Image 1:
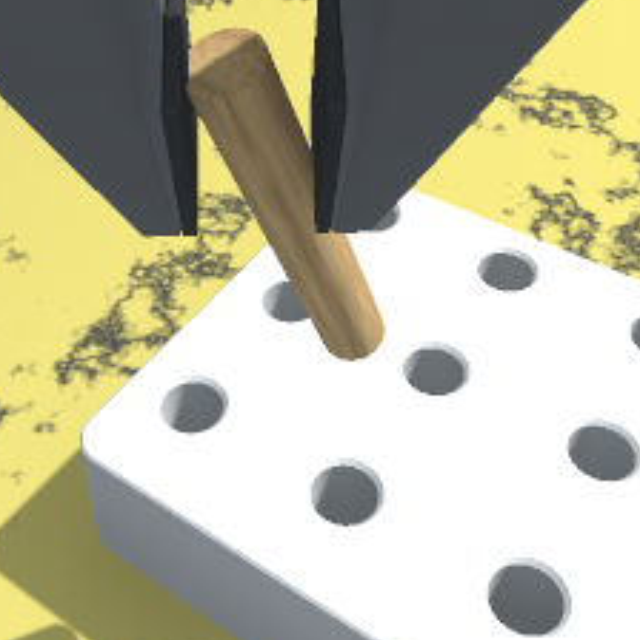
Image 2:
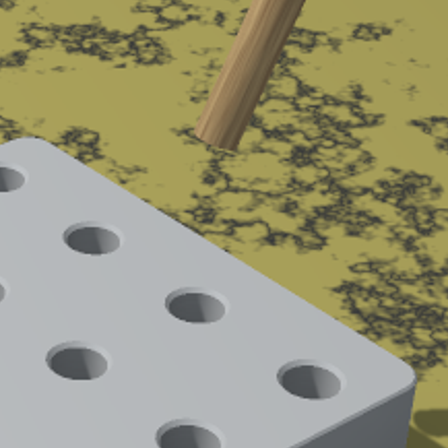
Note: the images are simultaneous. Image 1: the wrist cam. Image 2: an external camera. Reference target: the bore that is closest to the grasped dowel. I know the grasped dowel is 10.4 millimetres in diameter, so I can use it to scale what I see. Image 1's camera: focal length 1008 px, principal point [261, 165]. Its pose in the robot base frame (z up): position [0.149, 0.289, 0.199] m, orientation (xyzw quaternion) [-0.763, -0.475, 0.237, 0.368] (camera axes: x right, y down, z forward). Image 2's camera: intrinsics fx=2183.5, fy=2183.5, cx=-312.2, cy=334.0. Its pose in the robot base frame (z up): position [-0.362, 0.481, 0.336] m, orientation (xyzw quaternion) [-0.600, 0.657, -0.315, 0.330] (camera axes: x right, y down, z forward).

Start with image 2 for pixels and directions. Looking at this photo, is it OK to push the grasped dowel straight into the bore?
No. Swing the grasped dowel's tail end 18° left and 12° to the near side, pivoting on its tip. Then slide it straight in.

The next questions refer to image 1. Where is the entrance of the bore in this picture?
[344, 491]

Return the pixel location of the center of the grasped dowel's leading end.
[353, 331]

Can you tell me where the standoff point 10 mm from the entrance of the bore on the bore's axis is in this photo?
[346, 459]

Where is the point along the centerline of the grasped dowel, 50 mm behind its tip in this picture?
[265, 148]

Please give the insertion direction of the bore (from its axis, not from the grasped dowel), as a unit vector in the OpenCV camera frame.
[0.01, 0.79, 0.62]

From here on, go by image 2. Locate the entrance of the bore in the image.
[197, 304]

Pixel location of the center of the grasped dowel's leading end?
[215, 139]

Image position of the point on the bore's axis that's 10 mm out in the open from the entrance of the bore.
[200, 270]

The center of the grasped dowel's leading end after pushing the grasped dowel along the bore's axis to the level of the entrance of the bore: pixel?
[199, 303]

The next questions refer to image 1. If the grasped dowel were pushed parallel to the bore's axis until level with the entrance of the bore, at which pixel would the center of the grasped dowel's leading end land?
[342, 494]

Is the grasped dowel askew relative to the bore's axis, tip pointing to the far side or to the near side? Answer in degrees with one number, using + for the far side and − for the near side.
17

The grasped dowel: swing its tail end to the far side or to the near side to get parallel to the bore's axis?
far side
